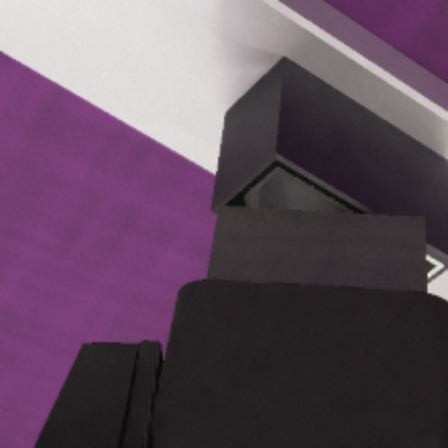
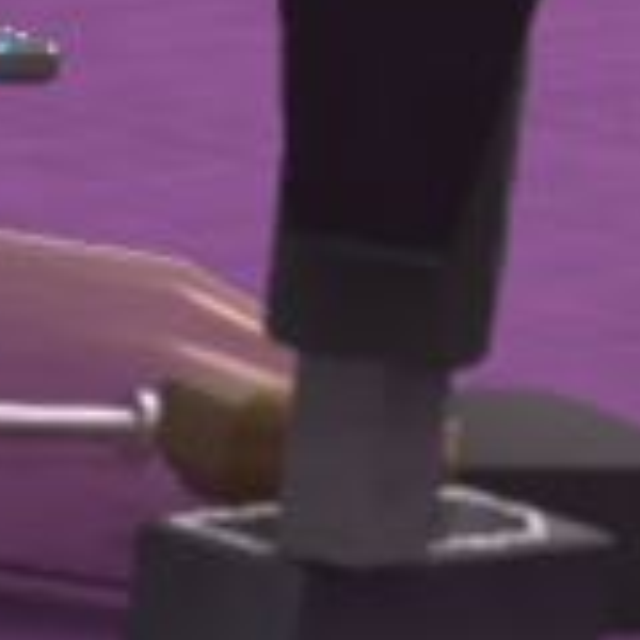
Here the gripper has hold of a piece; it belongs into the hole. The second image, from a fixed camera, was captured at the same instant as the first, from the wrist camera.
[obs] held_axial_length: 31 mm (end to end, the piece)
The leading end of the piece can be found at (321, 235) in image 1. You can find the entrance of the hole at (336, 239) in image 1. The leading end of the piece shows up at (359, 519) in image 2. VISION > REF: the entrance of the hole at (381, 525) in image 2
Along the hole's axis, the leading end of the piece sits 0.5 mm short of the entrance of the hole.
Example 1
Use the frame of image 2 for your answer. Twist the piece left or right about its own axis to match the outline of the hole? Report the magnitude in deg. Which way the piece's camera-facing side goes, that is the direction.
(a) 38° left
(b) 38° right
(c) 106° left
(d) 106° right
a

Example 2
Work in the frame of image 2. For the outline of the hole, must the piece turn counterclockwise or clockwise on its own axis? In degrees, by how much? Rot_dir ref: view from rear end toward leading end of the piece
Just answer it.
clockwise, 38°

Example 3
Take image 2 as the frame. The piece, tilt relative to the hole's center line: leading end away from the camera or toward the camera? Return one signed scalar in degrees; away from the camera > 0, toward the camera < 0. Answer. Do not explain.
1

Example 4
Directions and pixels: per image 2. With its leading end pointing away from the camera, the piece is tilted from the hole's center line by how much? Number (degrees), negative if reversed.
1

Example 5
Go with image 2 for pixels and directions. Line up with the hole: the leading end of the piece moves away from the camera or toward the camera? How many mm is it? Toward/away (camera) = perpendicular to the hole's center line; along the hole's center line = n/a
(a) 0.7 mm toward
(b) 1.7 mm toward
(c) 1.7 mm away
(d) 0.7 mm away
c

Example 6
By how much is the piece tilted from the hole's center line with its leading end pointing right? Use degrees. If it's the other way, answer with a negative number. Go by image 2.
1
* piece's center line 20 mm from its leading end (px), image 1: (309, 393)
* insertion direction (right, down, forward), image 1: [0.04, -0.57, 0.82]
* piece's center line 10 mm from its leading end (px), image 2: (380, 339)
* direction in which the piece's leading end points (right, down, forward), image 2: [-0.12, 0.95, 0.28]
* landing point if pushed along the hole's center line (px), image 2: (358, 528)
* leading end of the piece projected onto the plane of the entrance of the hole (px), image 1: (321, 231)
